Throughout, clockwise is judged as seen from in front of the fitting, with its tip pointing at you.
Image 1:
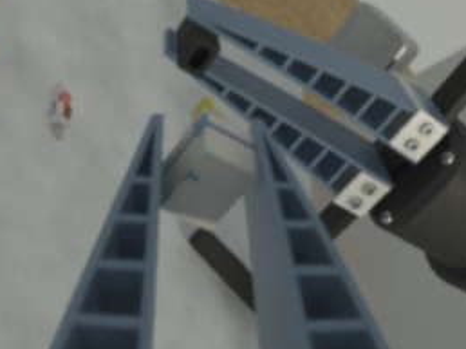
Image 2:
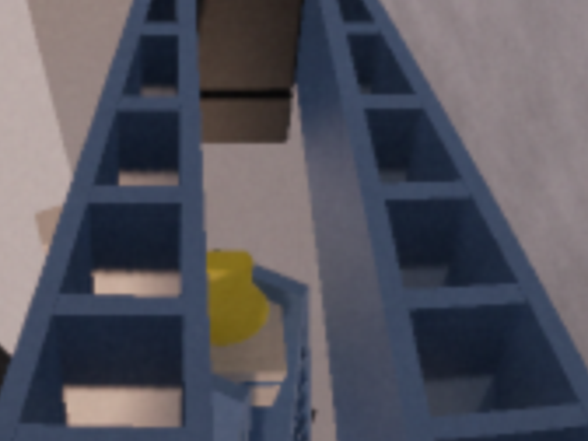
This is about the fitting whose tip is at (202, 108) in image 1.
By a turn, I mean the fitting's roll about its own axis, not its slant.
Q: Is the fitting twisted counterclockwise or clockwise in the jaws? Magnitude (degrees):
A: 29 degrees counterclockwise
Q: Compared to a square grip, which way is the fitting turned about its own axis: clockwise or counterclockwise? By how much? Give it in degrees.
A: 29 degrees counterclockwise
